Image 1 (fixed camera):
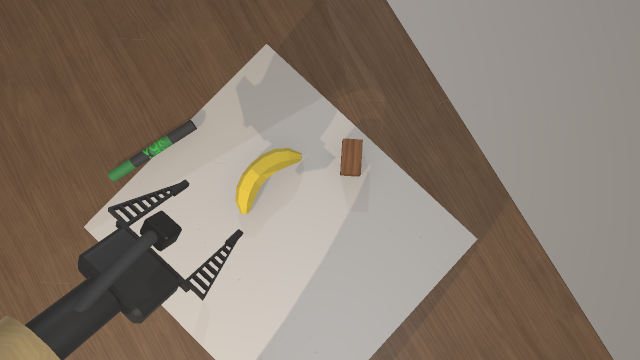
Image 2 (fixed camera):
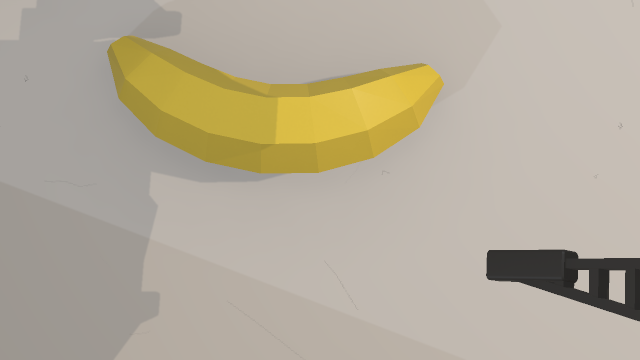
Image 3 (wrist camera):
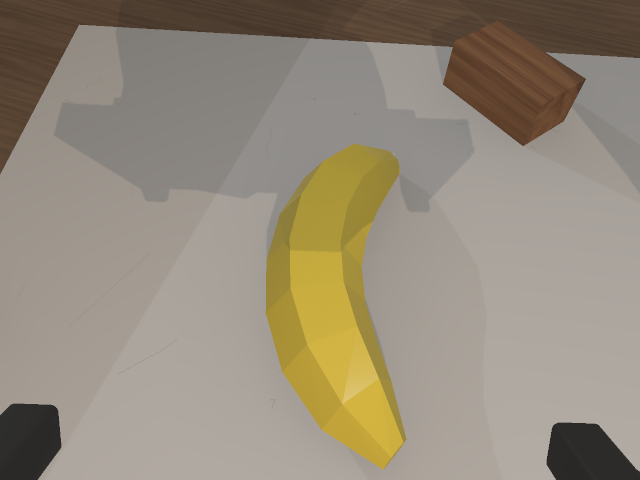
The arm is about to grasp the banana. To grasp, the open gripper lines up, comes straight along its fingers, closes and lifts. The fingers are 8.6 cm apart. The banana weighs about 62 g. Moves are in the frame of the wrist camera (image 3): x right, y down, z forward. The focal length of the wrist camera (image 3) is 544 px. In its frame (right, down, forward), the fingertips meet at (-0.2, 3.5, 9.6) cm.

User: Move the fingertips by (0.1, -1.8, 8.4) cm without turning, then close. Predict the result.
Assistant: It's held firmly, and lifts cleanly.

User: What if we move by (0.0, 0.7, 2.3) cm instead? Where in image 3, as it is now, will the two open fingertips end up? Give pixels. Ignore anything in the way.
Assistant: (110, 421) and (504, 435)
